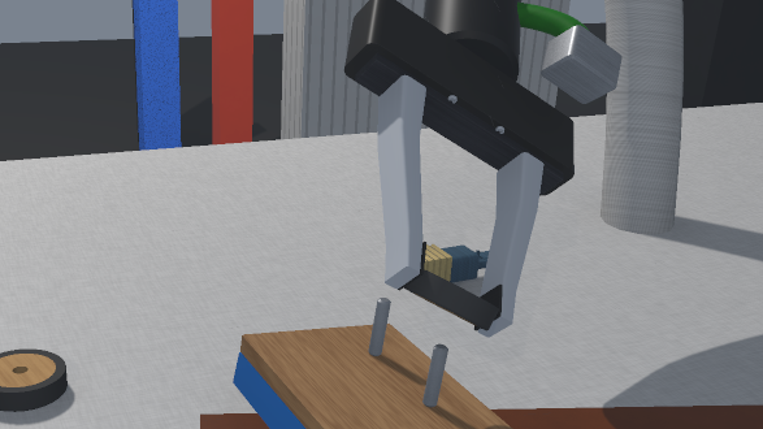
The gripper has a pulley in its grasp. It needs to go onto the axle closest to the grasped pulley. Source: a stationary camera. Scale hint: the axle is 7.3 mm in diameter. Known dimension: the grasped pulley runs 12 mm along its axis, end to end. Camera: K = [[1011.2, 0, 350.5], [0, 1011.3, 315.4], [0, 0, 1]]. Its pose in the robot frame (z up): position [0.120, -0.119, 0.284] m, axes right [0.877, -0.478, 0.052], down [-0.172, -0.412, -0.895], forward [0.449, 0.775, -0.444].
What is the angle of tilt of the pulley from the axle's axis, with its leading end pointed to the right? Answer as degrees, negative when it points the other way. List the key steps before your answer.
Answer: Leading end at [444, 309]
10 mm back along its center line: [454, 290]
If it were straight, that would be at [448, 290]
The difference has a component of 5.7 px to the right
At about 2.09 px/mm, that's 5.7 / 2.09 = 2.7 mm
Its back end leans asin(2.7 / 10) = 16° that way, so its leading end points to the left
Answer: -16
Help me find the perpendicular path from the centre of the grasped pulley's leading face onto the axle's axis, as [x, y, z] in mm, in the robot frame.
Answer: [-0.3, -4.0, 0.0]
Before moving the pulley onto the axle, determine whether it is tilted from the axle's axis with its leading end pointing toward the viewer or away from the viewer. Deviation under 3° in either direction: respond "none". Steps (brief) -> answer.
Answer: If it were straight, the pulley would be seen about 68° from end-on
It's seen about 91° from end-on
Its back end leans 91 - 68 = 23° away from the viewer, so its leading end points toward the viewer
Answer: toward
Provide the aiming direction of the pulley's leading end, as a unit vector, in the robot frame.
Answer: [-0.54, -0.12, -0.83]
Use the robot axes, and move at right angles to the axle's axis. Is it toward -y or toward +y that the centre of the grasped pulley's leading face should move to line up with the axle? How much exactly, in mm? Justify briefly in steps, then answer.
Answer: Move to the right ≈ 2.2 mm, along [0.78, -0.62, -0.09]
Move away from the viewer ≈ -3.4 mm, along [0.62, 0.78, -0.07]
y: 2.2 × -0.62 + -3.4 × 0.78 = -4.0 mm
Answer: -y, 4.0 mm
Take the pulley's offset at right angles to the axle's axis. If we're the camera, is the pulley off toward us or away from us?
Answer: away from us
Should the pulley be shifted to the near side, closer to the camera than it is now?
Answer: Yes
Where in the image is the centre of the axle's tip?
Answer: [441, 346]
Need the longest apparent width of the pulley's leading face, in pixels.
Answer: 97 px
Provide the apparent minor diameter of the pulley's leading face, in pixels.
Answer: 2 px
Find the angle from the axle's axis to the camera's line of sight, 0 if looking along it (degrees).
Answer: 66°
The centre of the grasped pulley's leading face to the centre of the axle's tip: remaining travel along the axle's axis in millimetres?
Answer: 18.1 mm
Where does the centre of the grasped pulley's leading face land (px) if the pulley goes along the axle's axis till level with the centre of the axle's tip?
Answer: [437, 342]
